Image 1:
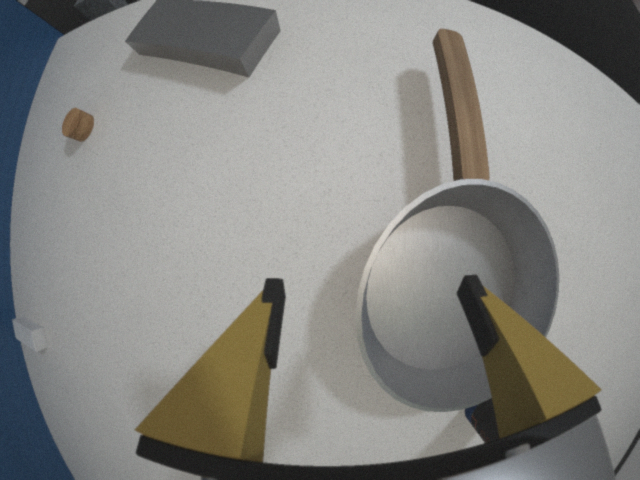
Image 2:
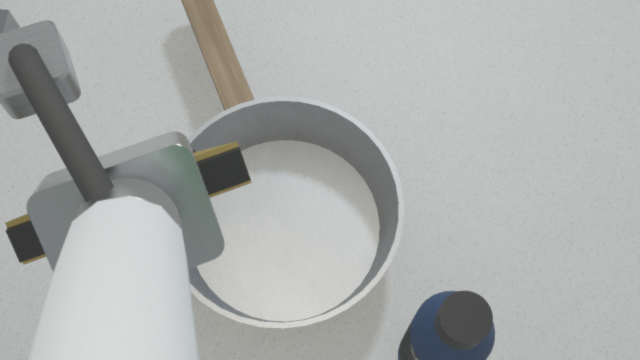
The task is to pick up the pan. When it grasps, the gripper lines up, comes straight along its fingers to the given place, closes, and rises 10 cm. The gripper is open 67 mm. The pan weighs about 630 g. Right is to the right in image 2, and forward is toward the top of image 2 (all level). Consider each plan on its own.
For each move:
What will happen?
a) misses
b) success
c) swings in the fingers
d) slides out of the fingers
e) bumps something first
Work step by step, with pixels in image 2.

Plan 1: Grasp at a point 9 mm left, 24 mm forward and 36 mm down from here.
Open fingertips: (86, 183) and (185, 149)
Their height above the table: 70 mm
Way in: clear.
Between the pads: nothing. They close 23 mm short of it.
Answer: a

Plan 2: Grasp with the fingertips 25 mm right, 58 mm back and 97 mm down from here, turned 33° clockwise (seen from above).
Open fingertips: (148, 299) and (242, 318)
Their height above the table: 9 mm
Way in: a finger hits the pan at (245, 321).
Answer: e
